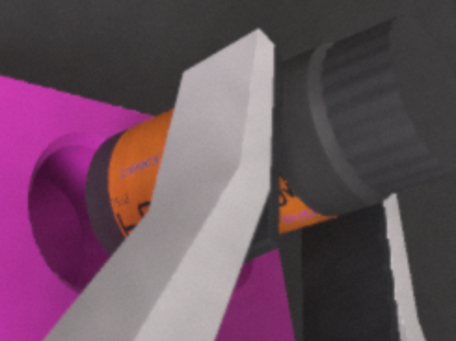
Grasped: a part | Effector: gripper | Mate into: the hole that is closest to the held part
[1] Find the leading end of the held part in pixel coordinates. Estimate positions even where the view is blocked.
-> [132, 203]
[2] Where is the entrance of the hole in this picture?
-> [95, 211]
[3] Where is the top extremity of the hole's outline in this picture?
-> [71, 143]
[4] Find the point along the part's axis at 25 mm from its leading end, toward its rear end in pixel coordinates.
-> [233, 165]
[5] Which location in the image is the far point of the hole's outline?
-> [140, 192]
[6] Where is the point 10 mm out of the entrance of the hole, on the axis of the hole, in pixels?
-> [133, 195]
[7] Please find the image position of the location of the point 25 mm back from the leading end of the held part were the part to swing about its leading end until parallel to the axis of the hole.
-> [233, 159]
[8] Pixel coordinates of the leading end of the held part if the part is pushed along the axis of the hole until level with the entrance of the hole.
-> [108, 213]
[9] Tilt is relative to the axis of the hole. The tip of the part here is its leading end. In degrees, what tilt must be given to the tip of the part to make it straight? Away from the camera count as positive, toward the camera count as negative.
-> -2°
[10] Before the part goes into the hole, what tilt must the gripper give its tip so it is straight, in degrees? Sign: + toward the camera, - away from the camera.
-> +2°
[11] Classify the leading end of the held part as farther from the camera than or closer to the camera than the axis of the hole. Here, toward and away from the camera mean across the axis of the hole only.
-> Farther
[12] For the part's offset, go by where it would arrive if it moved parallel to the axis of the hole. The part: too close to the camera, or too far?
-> Too far
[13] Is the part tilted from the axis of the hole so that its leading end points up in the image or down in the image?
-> Up
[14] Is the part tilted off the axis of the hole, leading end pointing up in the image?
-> Yes
